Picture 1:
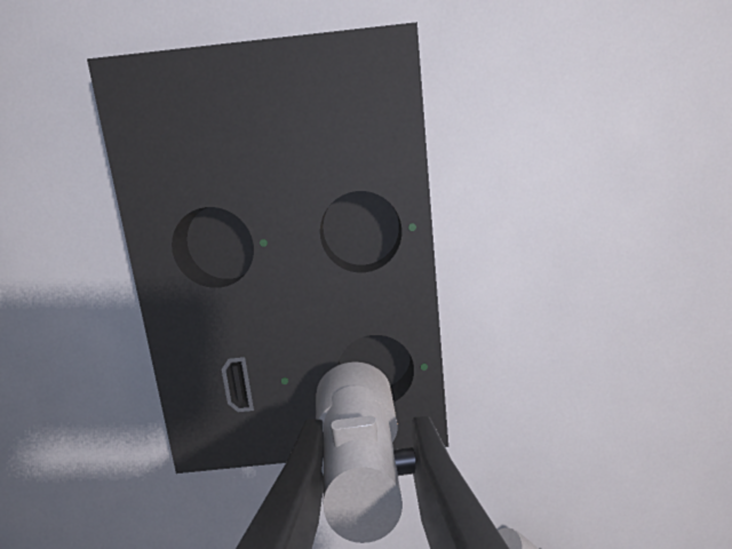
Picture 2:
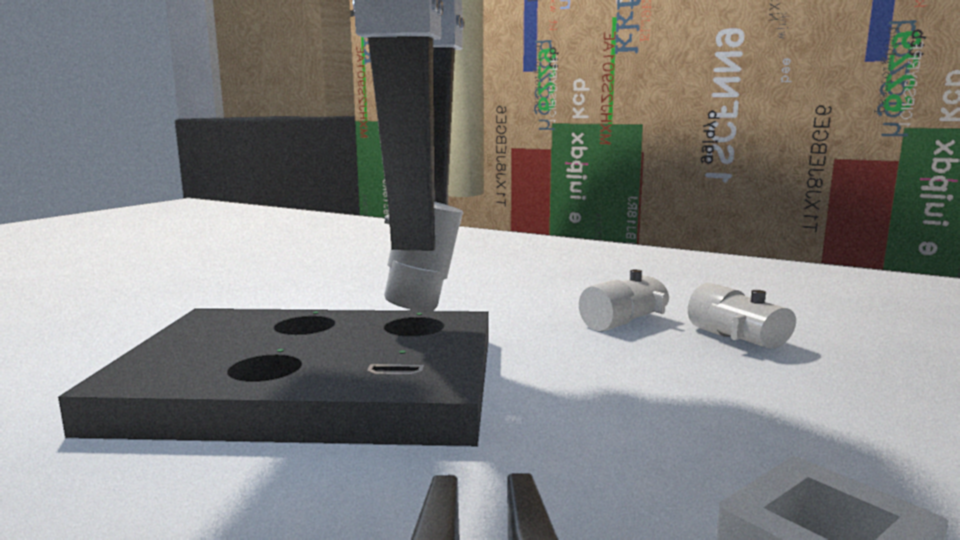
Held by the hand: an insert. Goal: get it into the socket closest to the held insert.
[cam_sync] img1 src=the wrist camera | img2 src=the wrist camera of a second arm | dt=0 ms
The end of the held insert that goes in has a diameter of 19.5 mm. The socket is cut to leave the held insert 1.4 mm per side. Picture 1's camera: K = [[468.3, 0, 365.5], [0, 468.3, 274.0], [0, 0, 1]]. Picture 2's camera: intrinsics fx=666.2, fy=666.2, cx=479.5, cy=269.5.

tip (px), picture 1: [353, 390]
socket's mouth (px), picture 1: [375, 371]
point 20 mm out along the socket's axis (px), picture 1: [378, 404]
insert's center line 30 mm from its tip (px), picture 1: [361, 484]
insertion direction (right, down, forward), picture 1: [-0.01, -0.21, 0.98]
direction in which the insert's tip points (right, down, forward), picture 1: [-0.08, -0.42, 0.90]
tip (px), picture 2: [410, 302]
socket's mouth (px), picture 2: [414, 326]
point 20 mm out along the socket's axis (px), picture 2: [412, 273]
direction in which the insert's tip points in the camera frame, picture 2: [-0.23, 0.95, 0.20]
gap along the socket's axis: 11 mm
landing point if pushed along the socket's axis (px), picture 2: [411, 332]
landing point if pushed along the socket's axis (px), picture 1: [354, 373]

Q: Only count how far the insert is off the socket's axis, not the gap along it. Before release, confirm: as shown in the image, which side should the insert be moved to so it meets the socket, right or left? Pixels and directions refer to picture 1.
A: Right

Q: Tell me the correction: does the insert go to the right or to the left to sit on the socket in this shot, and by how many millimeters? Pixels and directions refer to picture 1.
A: To the right, 6 millimeters

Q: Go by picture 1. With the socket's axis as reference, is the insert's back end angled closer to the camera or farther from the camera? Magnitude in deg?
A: farther, 12.9 deg

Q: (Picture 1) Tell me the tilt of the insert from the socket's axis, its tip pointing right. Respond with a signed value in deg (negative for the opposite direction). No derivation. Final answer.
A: -3.9

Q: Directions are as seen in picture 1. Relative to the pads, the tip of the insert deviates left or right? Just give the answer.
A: left

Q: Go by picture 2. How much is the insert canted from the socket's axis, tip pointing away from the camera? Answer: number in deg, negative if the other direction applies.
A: -0.7
